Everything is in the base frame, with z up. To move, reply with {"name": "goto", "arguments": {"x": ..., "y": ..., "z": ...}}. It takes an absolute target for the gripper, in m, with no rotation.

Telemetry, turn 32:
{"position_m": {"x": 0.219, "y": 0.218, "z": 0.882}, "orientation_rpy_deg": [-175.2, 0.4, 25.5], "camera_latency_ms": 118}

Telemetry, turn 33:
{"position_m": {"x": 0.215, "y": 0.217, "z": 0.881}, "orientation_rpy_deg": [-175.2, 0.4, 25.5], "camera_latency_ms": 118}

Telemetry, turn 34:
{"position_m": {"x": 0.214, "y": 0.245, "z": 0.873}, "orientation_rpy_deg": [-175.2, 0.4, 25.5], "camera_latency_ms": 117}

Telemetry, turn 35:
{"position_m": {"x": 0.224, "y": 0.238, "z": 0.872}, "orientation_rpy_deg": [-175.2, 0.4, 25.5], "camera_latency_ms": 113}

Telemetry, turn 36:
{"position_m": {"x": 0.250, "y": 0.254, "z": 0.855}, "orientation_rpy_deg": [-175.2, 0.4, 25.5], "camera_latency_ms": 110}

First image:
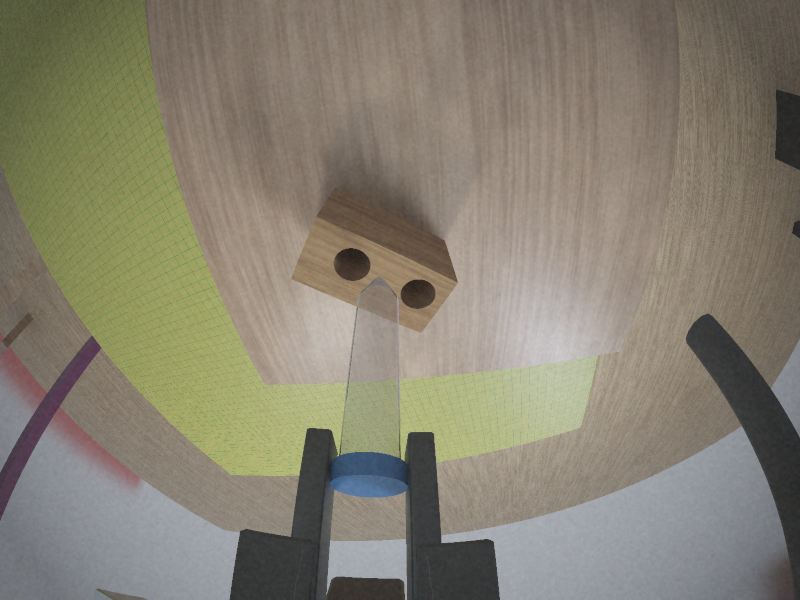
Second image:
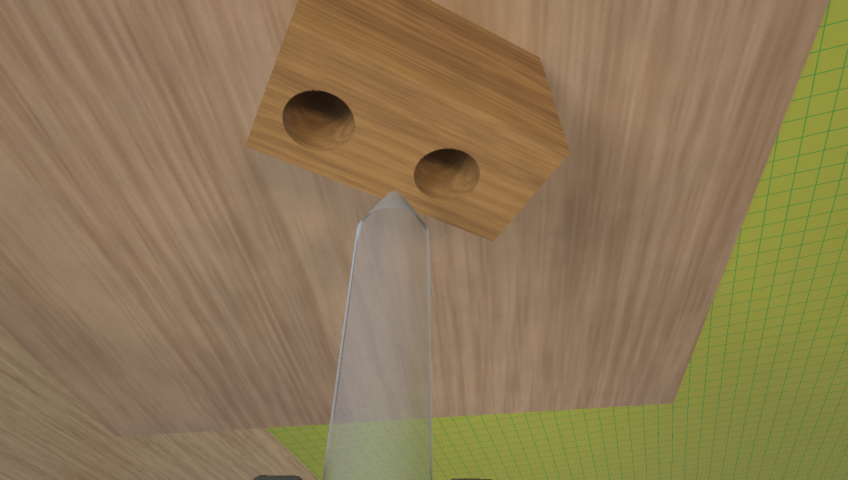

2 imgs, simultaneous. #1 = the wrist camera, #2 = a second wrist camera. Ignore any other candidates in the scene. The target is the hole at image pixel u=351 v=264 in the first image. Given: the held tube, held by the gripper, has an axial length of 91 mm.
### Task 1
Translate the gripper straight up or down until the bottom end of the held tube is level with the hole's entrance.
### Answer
{"name": "goto", "arguments": {"x": 0.250, "y": 0.254, "z": 0.844}}
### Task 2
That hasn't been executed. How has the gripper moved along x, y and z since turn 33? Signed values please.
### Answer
{"x": 0.035, "y": 0.037, "z": -0.026}
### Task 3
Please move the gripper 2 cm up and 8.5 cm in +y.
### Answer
{"name": "goto", "arguments": {"x": 0.250, "y": 0.339, "z": 0.875}}
